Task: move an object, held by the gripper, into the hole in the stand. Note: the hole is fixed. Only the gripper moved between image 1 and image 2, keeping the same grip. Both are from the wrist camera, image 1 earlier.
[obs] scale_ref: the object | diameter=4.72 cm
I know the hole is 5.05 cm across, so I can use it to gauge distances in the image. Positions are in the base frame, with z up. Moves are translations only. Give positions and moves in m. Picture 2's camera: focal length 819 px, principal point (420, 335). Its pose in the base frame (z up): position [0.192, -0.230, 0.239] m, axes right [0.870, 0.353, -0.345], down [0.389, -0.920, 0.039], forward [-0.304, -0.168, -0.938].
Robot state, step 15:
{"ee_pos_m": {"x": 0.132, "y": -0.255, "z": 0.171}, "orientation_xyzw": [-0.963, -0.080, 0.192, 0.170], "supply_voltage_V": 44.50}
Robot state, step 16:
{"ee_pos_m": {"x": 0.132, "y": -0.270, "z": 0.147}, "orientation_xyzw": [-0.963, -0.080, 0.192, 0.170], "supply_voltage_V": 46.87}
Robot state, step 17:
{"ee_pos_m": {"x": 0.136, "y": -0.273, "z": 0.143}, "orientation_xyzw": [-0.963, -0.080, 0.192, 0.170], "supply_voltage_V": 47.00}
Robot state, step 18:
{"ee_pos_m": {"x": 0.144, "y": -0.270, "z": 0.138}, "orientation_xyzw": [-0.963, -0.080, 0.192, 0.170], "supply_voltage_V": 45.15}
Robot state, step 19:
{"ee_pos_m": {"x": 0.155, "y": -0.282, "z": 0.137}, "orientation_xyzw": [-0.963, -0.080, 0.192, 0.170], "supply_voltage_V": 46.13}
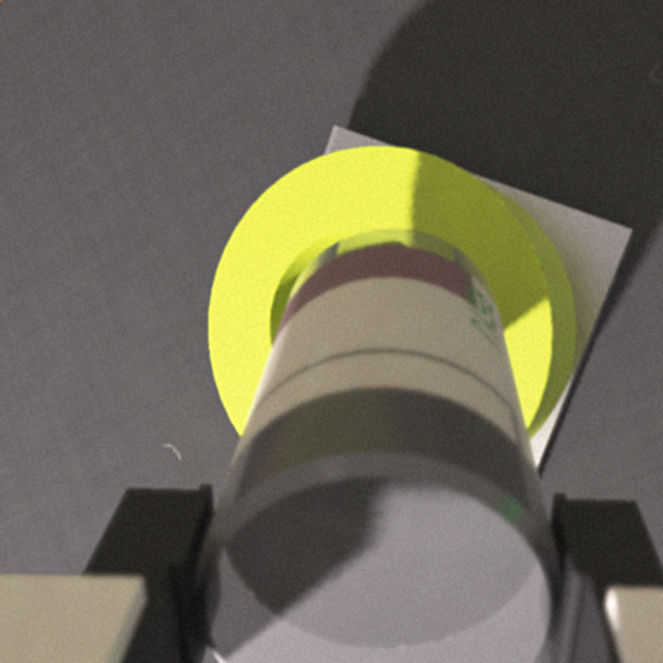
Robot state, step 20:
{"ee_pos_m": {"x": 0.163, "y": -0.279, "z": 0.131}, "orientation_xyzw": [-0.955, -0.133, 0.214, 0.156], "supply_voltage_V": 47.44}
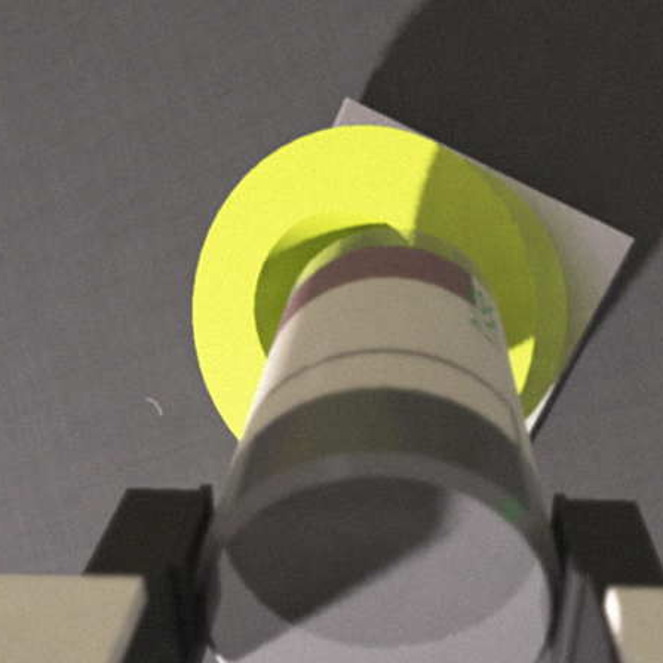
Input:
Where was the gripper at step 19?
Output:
{"x": 0.155, "y": -0.282, "z": 0.137}

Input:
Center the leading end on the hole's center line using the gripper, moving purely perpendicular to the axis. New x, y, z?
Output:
{"x": 0.141, "y": -0.284, "z": 0.131}

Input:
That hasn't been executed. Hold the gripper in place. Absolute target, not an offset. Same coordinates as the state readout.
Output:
{"x": 0.163, "y": -0.279, "z": 0.131}
